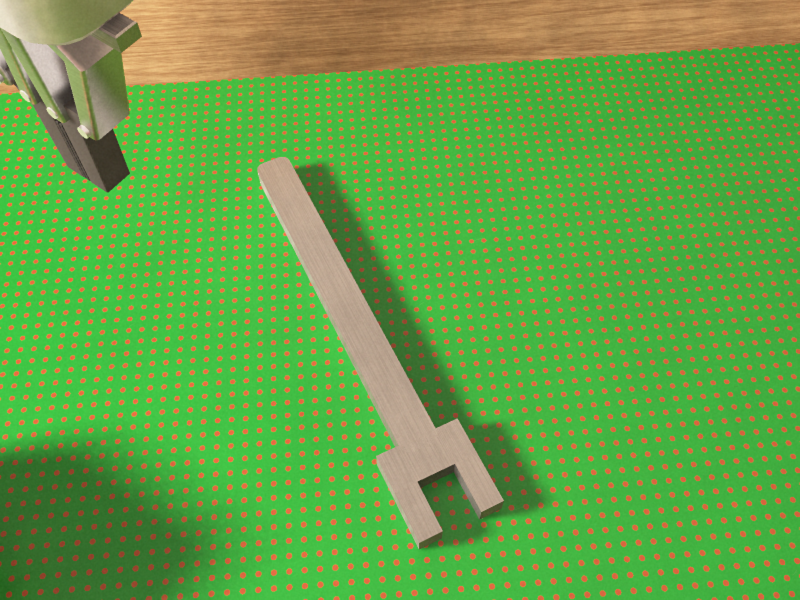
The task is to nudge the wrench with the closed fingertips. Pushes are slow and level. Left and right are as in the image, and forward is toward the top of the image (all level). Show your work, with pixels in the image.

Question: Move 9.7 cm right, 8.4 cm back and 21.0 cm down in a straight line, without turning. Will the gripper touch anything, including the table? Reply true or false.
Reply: Path of the gripper's tip: [98, 169] to [367, 535]
Height above the table: 19.5 cm to -1.5 cm
After 23.0 cm, a finger hits the table at [361, 509].
Answer: true
